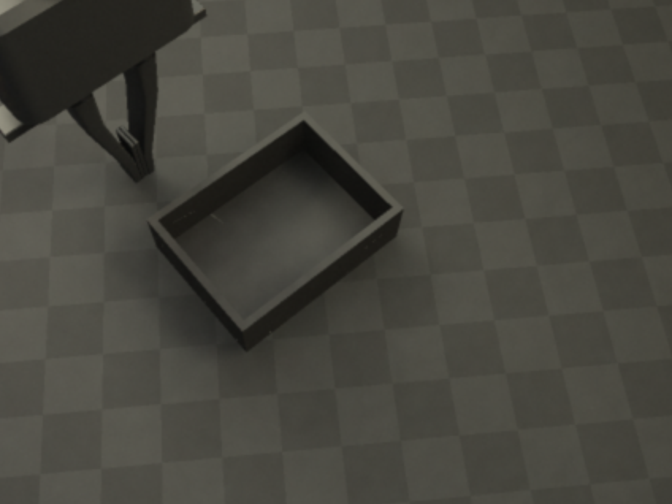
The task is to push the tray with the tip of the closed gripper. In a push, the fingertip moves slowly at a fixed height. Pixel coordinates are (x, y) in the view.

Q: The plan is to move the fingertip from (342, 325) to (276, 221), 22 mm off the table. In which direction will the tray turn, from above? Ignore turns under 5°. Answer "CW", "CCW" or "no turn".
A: no turn
